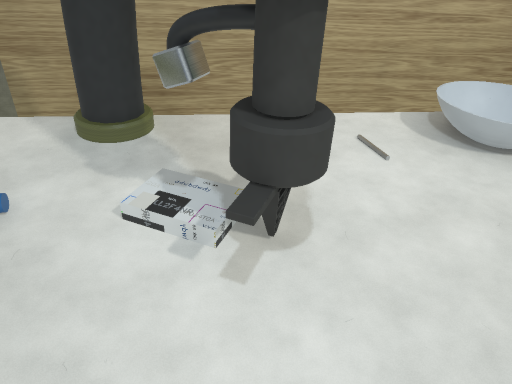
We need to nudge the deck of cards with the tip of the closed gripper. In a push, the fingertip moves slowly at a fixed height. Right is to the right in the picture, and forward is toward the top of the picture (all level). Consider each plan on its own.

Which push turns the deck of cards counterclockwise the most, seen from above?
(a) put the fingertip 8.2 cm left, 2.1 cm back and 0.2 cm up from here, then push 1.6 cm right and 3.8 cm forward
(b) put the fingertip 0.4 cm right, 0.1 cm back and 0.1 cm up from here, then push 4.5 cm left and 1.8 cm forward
(a)
